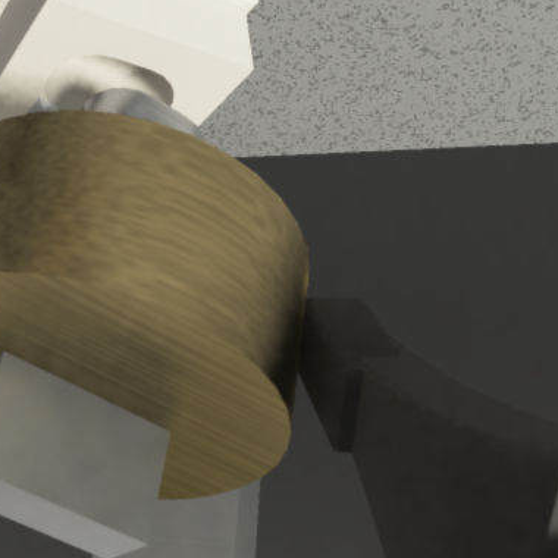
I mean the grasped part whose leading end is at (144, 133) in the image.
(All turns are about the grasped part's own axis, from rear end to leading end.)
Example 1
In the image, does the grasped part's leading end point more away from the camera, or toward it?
Away
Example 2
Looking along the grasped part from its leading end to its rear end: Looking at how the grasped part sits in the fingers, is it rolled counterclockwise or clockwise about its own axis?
Counterclockwise
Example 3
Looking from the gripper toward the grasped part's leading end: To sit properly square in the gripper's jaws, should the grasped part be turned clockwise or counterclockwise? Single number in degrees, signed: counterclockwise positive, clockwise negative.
29.5
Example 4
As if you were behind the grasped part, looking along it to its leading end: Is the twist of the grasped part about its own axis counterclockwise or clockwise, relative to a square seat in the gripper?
Clockwise
